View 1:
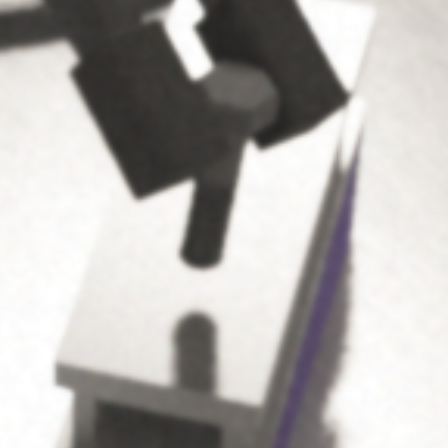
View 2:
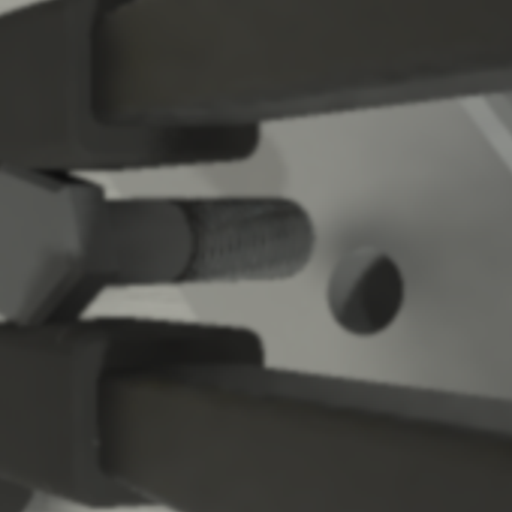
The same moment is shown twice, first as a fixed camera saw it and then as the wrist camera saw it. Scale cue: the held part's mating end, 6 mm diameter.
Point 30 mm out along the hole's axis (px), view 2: (118,253)
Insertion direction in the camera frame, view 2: [0.64, 0.12, 0.76]

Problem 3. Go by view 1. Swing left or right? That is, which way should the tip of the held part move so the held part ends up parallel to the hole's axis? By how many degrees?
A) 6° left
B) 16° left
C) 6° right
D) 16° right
C
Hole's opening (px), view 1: (201,254)
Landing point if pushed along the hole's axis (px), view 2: (319,244)

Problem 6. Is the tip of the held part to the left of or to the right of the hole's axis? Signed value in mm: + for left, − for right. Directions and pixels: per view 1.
0.0
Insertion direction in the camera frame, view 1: [0.06, 0.78, 0.62]
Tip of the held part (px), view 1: (200,256)

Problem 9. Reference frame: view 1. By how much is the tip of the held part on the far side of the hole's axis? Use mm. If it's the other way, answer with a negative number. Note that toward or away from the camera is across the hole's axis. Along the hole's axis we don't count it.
-5.3

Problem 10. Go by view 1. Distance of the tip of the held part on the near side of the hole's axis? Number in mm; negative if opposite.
5.3
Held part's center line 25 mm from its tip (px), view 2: (58,244)

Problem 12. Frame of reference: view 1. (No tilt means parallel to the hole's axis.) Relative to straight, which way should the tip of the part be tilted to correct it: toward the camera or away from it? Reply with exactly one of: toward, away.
away

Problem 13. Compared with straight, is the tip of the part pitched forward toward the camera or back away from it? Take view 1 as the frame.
The tip is pitched forward toward the camera.
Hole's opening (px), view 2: (364,292)
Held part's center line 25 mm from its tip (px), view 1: (231,110)
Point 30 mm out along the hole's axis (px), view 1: (210,85)
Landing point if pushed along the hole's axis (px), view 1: (199,283)
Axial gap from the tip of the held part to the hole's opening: 5.0 mm
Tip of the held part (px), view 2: (283,237)
